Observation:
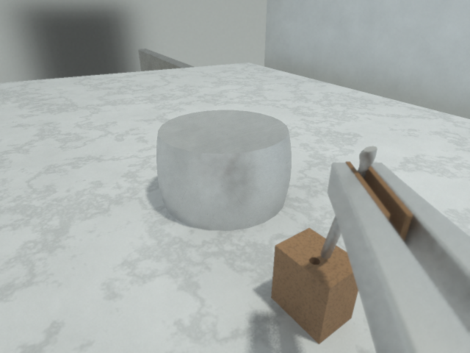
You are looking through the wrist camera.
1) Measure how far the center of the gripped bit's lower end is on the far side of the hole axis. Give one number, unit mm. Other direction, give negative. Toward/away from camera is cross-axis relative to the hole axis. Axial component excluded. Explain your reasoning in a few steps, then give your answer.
Bottom at [325, 254], hole at [314, 260]
Gap along the axis ≈ 3.2 mm
Pushed straight in, it lands at [324, 259]
Its miss has a component of 3.0 px further from the camera
Scale that way ≈ 1.36 px/mm
Offset = 3.0 / 1.36 = 2.2 mm
Answer: 2.2
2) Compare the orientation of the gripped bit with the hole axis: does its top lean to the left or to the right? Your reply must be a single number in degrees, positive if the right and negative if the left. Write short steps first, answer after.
Bottom at [325, 254]
50 mm back along its center line: [354, 187]
If it were straight, that would be at [341, 161]
The difference has a component of 15.3 px to the right
At about 2.7 px/mm, that's 15.3 / 2.7 = 5.7 mm
Its top leans asin(5.7 / 50) = 7° that way, so its bottom points to the left
Answer: 7
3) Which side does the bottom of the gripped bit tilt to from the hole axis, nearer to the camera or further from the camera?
Further
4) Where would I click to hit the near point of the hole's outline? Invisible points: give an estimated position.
[314, 264]
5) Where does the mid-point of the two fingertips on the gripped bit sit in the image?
[353, 177]
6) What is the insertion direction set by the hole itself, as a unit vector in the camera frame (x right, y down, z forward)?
[0.00, 0.89, 0.46]
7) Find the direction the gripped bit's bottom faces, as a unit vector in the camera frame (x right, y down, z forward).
[0.00, 0.68, 0.73]
